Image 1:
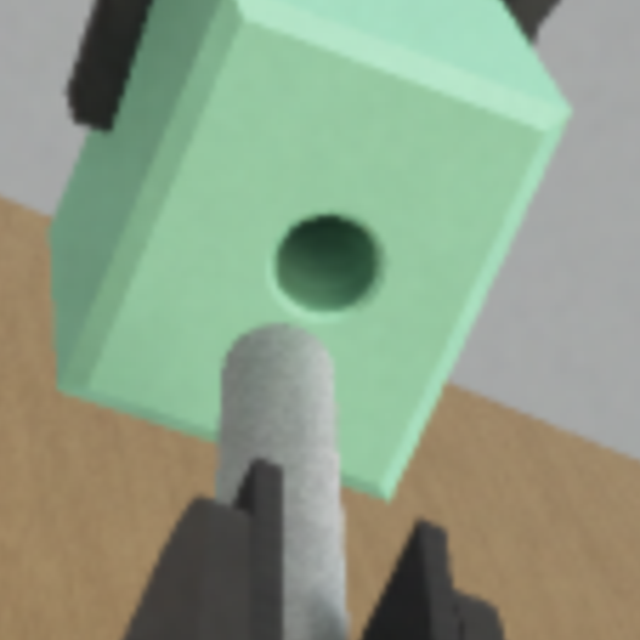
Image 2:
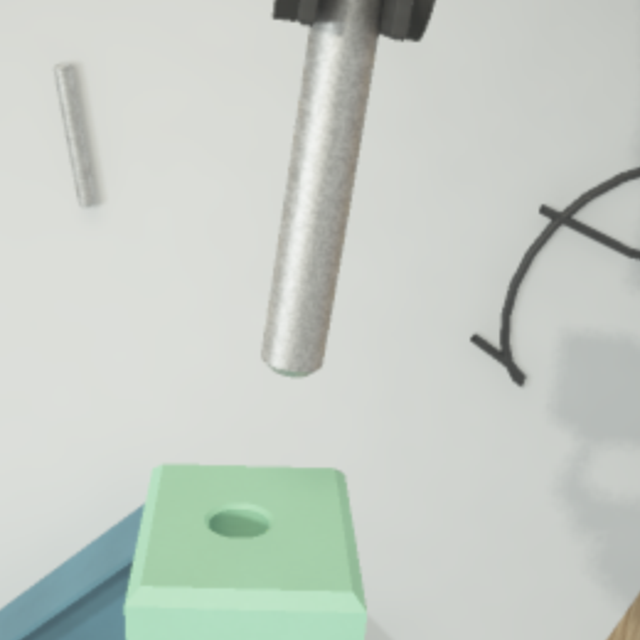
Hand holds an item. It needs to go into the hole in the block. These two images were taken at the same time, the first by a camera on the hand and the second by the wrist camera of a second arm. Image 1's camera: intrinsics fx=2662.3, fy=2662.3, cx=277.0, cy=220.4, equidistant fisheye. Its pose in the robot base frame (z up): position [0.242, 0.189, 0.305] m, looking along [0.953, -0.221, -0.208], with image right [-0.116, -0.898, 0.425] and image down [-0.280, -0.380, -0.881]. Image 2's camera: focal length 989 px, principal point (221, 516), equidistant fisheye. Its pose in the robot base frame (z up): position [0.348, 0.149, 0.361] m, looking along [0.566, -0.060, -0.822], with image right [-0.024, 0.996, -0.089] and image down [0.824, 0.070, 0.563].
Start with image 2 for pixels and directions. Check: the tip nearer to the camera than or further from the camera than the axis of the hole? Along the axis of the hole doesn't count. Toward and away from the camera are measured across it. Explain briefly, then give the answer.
Image 2: tip at (290, 369), hole at (239, 520)
Image 1: tip at (277, 369), hole at (326, 267)
Let g be the gap along the axis, d the offset away from image 2's camera, and s the offset to the right in image 2
s ≈ 5.1 mm
In image 2 it looks 16.6 mm out along the axis: 0.87 g + 0.5 d - 0.01 s = 16.6
In image 1 it looks -4.7 mm across the axis (right is positive): -0.65 d - 0.76 s = -4.7
Solving: g = 18.4 mm, d = 1.3 mm
Answer: Further
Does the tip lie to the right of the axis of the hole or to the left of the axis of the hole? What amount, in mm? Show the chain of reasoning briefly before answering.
Tip at (290, 369), hole at (239, 520)
Gap along the axis ≈ 18.6 mm
Pushed straight in, it lands at (283, 516)
Its miss has a component of 43.6 px to the right
Scale that way ≈ 8.5 px/mm
Offset = 43.6 / 8.5 = 5.1 mm
Answer: 5.1 mm right
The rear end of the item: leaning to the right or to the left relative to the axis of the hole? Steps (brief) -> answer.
Tip at (290, 369)
30 mm back along its center line: (333, 97)
If it were straight, that would be at (300, 94)
The difference has a component of 33.1 px to the right
At about 10.0 px/mm, that's 33.1 / 10.0 = 3.3 mm
Its rear end leans asin(3.3 / 30) = 6° that way, so its tip points to the left
Answer: Right
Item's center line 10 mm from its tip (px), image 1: (277, 431)
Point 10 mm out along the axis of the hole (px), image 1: (344, 324)
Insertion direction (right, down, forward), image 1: [-0.10, -0.36, 0.93]
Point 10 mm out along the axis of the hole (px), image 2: (241, 443)
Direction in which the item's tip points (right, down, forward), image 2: [-0.12, 0.85, 0.50]
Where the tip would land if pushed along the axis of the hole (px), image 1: (250, 258)
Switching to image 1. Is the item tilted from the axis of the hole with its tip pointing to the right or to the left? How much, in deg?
5 degrees right
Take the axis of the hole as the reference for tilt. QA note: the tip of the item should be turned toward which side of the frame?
Left
